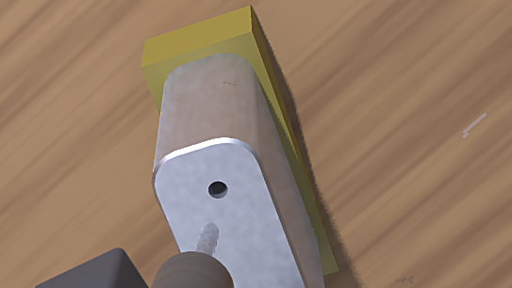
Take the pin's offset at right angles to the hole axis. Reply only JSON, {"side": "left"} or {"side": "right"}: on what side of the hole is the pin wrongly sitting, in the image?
{"side": "left"}
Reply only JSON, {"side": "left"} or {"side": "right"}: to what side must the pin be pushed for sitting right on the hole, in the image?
{"side": "right"}
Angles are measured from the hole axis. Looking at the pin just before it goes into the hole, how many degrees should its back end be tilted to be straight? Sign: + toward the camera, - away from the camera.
-10°
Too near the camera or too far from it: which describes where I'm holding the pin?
Too near the camera.
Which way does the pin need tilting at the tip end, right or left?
Left
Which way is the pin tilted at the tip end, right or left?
Right
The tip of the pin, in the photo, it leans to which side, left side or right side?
right
